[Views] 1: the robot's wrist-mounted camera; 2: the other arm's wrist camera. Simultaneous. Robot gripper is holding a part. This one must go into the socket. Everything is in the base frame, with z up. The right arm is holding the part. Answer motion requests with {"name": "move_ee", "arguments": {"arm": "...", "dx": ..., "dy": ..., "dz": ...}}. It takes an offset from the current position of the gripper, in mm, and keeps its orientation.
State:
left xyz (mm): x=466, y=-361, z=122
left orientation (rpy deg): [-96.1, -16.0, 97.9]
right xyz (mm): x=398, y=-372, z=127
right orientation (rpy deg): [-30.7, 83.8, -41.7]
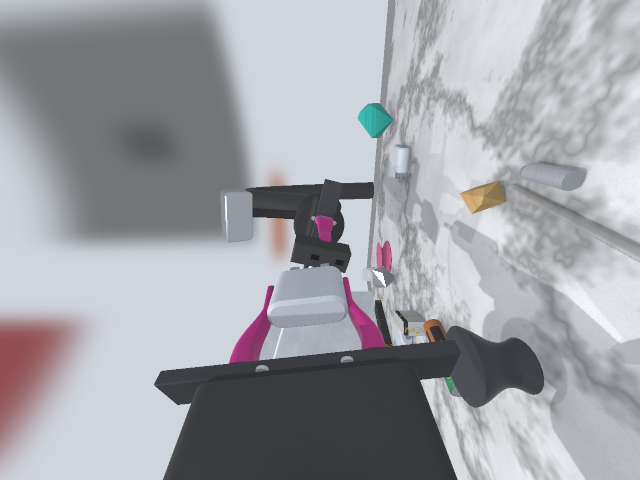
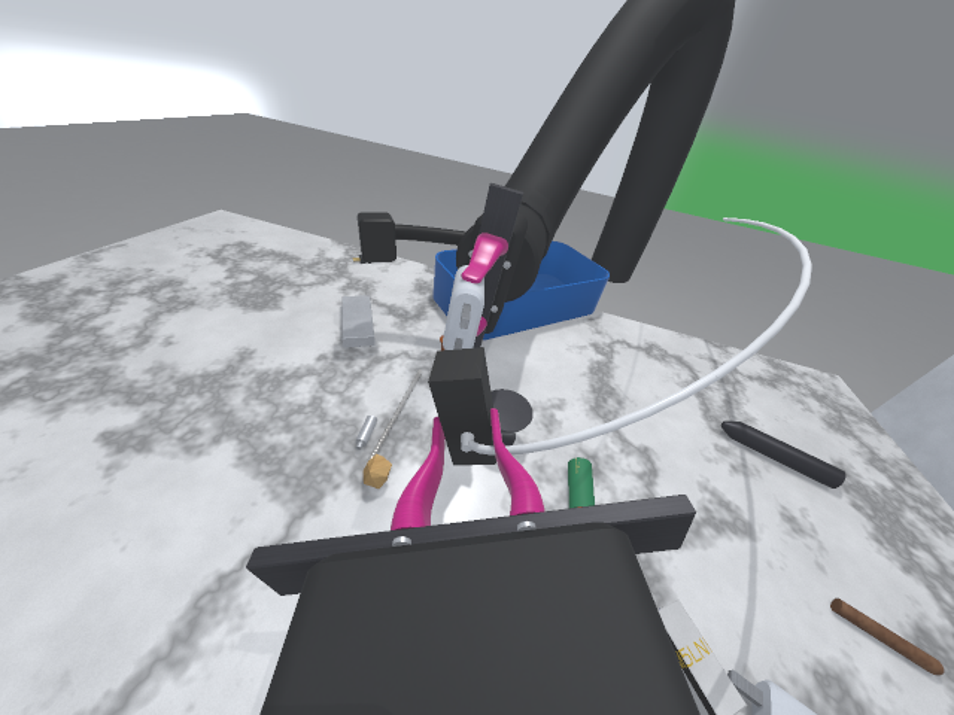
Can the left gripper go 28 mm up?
{"name": "move_ee", "arguments": {"arm": "left", "dx": 0, "dy": 0, "dz": 28}}
